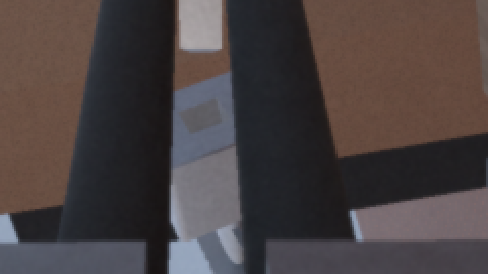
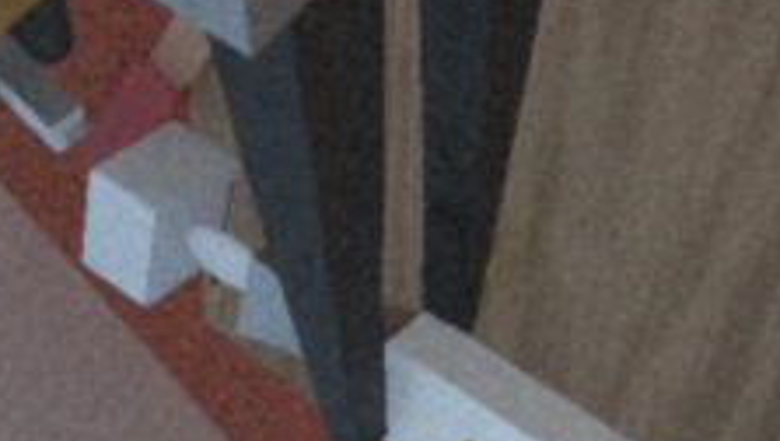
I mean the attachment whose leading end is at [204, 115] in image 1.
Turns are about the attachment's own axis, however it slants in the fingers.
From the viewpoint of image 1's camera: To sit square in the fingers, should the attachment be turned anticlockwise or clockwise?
clockwise

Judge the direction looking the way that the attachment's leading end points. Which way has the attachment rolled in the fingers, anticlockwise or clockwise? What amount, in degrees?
21 deg clockwise

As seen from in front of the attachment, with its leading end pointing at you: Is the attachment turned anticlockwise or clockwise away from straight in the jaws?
anticlockwise

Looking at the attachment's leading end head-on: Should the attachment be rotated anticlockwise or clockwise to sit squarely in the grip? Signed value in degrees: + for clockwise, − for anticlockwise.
21
